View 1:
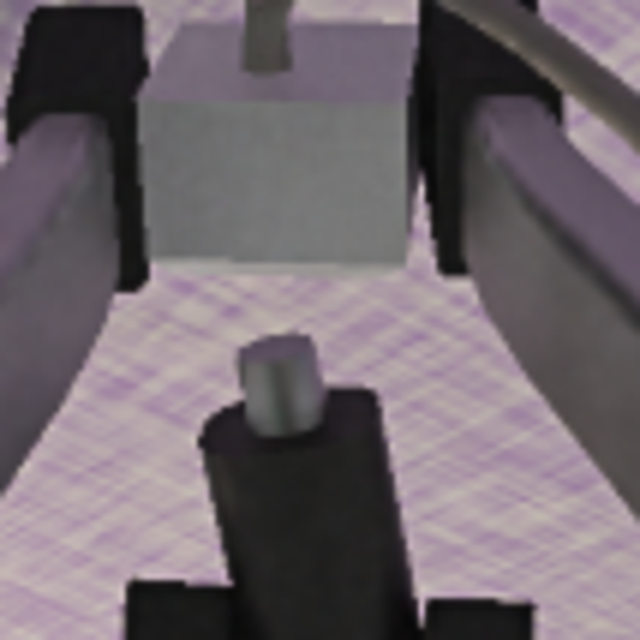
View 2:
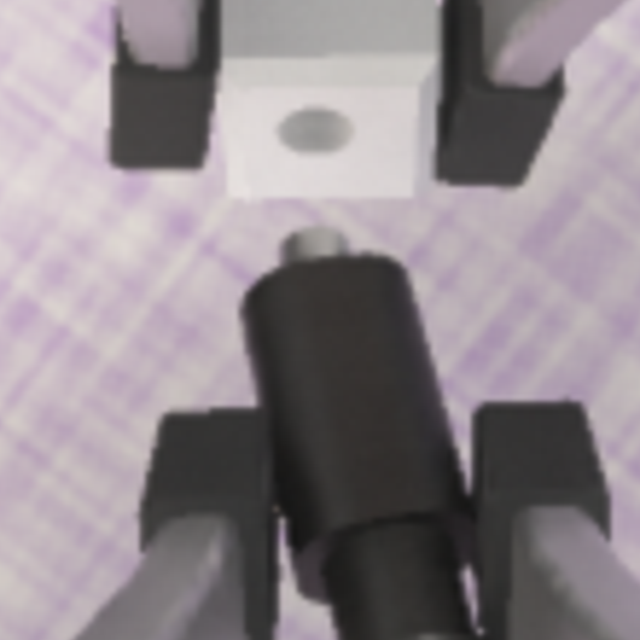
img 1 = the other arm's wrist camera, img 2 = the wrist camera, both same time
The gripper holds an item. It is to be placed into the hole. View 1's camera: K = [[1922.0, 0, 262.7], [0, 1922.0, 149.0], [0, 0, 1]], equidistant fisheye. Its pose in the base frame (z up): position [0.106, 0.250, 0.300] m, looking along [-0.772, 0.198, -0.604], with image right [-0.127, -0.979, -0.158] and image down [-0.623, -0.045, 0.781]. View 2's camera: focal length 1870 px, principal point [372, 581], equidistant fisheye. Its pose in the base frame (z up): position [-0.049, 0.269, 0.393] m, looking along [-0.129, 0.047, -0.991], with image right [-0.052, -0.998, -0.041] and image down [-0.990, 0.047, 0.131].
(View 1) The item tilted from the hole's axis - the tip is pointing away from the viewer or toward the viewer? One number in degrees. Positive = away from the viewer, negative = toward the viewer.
6

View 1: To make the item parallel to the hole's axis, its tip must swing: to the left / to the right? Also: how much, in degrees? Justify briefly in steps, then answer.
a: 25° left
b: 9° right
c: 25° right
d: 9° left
Tip at [274, 347]
20 mm back along its center line: [314, 542]
If it were straight, that would be at [279, 535]
The difference has a component of 35.0 px to the right
At about 10.54 px/mm, that's 35.0 / 10.54 = 3.3 mm
Its back end leans asin(3.3 / 20) = 9° that way, so its tip points to the left
=> b

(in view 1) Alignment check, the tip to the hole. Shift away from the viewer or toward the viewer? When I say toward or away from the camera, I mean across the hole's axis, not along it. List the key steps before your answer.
View 1: tip at [274, 347], hole at [271, 242]
View 2: tip at [312, 249], hole at [315, 132]
Let g be the gap along the axis, d the offset away from view 1's camera, and s the offset to the right in view 1
s ≈ 0.0 mm
In view 1 it looks 9.6 mm out along the axis: 0.92 g - 0.39 d = 9.6
In view 2 it looks 11.6 mm out along the axis: 0.79 g + 0.61 d + 0.08 s = 11.6
Solving: g = 11.9 mm, d = 3.6 mm
=> Toward
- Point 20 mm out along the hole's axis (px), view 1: [277, 444]
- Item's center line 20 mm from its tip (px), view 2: [352, 413]
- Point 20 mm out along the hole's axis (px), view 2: [317, 298]
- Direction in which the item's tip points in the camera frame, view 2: [-0.20, -0.86, 0.47]
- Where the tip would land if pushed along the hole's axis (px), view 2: [311, 153]
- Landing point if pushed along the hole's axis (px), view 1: [271, 226]
